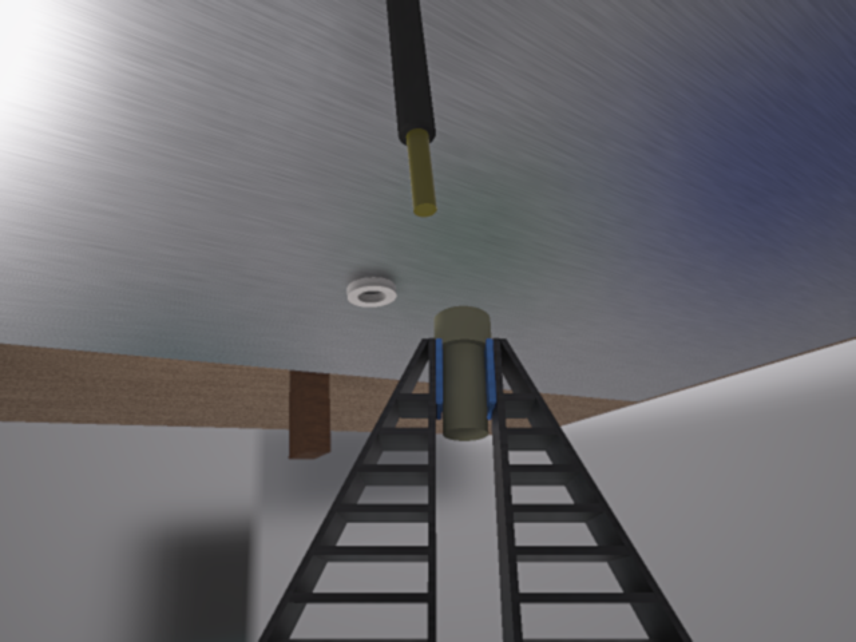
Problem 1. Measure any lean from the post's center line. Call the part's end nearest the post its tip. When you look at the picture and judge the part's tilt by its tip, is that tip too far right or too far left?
The tip is too far right.

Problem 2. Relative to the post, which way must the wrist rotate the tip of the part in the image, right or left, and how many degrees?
Left, 5 degrees

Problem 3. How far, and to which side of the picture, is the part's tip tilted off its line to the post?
5° to the right

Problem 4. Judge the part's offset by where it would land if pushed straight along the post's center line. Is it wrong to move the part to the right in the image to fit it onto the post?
Yes

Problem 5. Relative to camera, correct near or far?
Near

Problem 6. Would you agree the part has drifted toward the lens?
No

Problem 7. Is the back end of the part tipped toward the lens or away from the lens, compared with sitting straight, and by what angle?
Toward the lens, 7°
